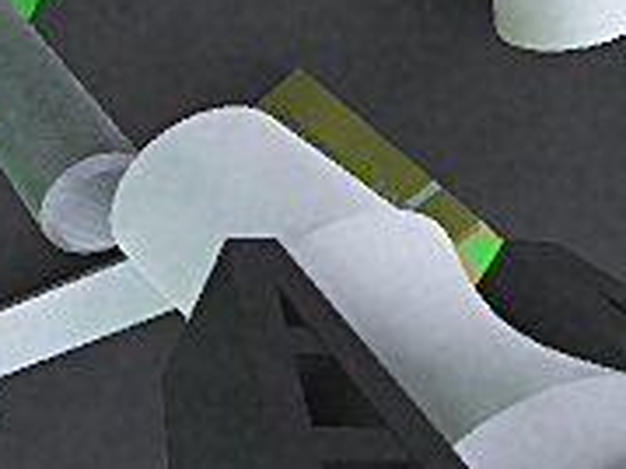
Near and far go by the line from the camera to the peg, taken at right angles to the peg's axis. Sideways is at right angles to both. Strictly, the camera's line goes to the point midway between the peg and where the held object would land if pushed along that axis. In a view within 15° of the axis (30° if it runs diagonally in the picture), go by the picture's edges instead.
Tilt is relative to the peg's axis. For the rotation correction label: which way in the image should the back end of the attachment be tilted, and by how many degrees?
Left, 5°
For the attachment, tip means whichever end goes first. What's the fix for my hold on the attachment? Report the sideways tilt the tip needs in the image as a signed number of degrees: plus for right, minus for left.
5°
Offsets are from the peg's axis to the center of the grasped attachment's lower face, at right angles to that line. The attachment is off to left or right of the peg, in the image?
Right
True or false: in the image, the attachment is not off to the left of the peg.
True
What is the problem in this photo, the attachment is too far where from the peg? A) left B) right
B
